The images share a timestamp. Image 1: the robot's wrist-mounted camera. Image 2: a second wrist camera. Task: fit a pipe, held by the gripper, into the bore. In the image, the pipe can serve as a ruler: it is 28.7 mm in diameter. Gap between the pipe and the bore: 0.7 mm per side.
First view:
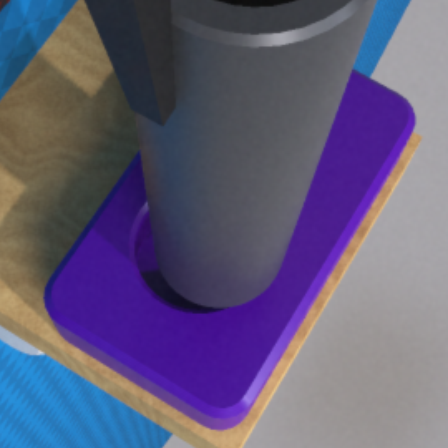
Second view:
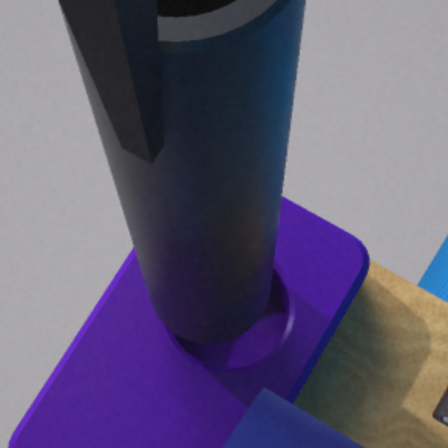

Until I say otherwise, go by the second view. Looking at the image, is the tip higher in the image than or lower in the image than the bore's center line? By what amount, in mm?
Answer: Higher, 3.0 mm

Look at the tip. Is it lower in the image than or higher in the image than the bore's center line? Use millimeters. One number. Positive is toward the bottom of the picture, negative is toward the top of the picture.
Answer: -3.0

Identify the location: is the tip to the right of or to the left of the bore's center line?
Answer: Left

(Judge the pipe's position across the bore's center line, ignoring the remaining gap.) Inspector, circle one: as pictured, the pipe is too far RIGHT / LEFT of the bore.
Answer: Left

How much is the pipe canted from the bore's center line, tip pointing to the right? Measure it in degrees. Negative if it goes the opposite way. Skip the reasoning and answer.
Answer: 0

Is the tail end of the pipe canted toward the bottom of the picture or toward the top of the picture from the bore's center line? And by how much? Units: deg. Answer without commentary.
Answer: Up, 3 degrees

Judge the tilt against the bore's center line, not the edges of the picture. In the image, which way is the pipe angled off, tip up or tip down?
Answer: Tip down
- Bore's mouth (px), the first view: (199, 245)
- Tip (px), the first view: (219, 243)
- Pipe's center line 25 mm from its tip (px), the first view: (223, 210)
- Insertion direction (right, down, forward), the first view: [-0.03, 0.34, 0.94]
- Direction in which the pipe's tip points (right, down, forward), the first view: [-0.03, 0.29, 0.96]
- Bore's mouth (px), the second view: (228, 306)
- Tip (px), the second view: (209, 284)
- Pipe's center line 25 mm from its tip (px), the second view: (206, 248)
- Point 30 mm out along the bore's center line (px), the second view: (227, 275)
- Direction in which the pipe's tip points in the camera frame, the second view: [0.03, 0.34, 0.94]
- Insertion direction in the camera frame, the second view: [0.03, 0.28, 0.96]
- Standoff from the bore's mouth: 10.0 mm
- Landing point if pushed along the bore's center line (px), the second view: (210, 294)
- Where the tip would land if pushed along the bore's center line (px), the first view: (218, 257)

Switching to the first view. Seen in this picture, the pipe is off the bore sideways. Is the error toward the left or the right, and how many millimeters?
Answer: Toward the right, 4.5 mm
